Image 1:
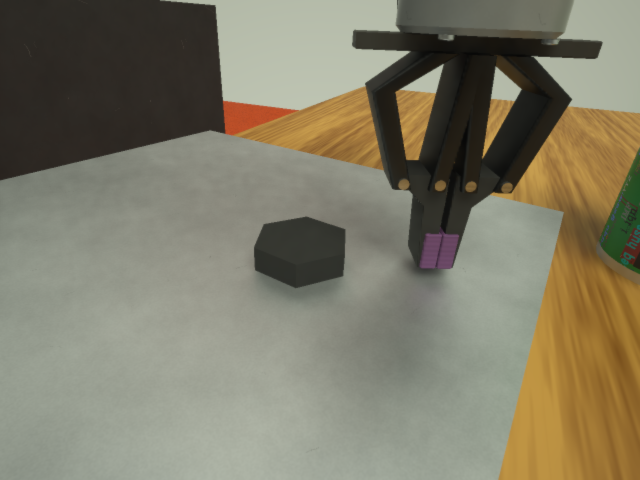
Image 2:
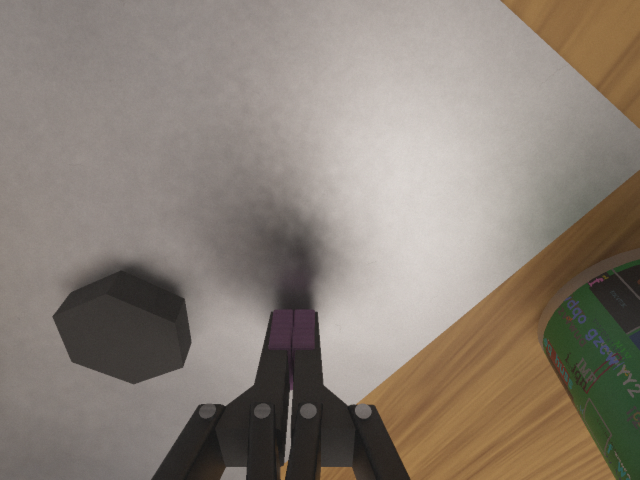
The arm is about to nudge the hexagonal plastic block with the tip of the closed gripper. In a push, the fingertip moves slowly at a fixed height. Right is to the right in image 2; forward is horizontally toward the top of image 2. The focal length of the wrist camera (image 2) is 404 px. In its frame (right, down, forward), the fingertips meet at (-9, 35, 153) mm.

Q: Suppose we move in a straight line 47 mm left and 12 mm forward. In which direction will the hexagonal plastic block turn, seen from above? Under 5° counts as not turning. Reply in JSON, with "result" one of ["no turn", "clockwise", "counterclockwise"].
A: {"result": "counterclockwise"}
